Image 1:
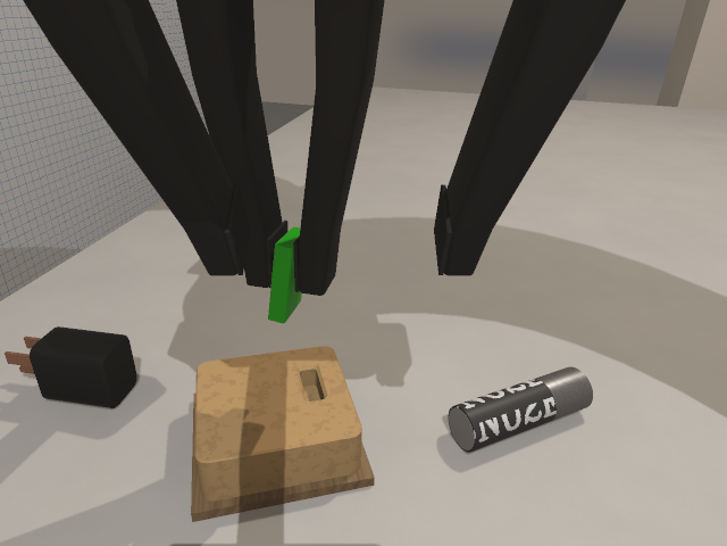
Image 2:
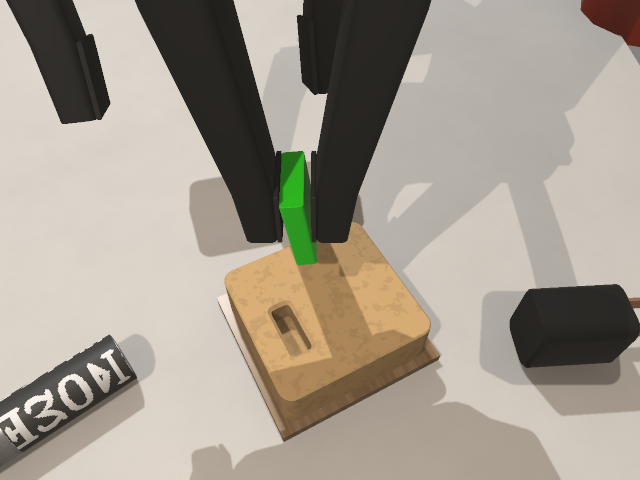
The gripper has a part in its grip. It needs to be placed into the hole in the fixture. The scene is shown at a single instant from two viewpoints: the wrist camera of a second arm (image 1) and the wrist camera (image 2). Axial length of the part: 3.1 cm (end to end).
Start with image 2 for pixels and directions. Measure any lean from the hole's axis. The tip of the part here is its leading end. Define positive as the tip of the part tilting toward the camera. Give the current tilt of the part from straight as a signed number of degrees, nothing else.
-3
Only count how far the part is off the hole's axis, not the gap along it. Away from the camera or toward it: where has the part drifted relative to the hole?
Away from it
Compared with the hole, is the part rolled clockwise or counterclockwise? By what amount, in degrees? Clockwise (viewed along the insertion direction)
clockwise, 28°
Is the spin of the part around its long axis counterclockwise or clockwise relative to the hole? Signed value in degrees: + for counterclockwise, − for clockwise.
-28
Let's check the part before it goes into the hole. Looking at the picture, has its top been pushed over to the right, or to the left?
Left
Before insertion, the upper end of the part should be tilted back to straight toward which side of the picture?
Right
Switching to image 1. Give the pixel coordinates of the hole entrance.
(311, 382)
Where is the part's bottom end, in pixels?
(285, 309)
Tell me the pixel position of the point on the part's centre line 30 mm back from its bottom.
(292, 239)
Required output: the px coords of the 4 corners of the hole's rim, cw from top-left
(298, 368), (315, 366), (325, 396), (306, 399)
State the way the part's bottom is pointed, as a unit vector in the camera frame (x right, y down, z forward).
[-0.16, 0.89, 0.43]
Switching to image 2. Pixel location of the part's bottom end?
(306, 238)
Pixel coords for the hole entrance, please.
(290, 327)
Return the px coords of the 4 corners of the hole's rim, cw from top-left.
(269, 310), (288, 301), (313, 346), (293, 355)
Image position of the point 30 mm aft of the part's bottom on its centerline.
(292, 180)
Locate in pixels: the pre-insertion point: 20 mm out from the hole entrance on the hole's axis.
(288, 301)
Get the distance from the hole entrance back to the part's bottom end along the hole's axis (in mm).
43.6 mm
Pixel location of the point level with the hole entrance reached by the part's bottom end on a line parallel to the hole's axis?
(309, 304)
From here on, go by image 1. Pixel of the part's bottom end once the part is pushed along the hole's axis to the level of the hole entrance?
(289, 394)
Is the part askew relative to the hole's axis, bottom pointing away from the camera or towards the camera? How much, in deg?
towards, 1°
